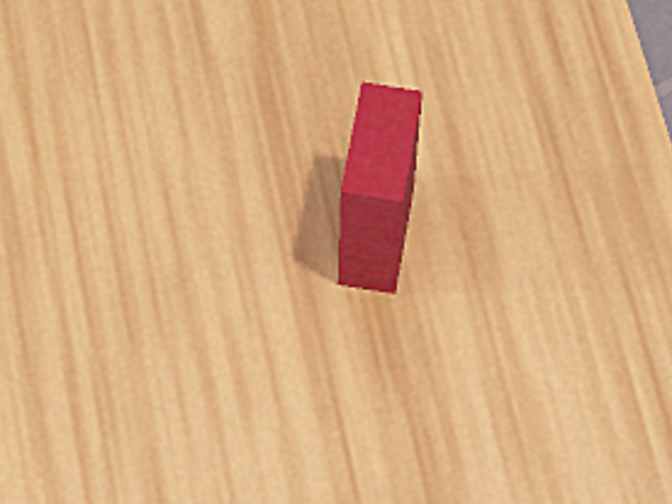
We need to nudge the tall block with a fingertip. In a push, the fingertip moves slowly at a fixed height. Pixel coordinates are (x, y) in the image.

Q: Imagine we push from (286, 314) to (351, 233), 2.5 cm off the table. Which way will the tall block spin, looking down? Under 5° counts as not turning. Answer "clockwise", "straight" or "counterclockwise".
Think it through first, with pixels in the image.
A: In the image, it goes mostly up.
The center of mass is at (379, 190). Projected to the push's height, it's at (378, 198).
The push's line passes through the center of mass.
Pushing up, through the center of mass, slides it with almost no turn.
Answer: straight
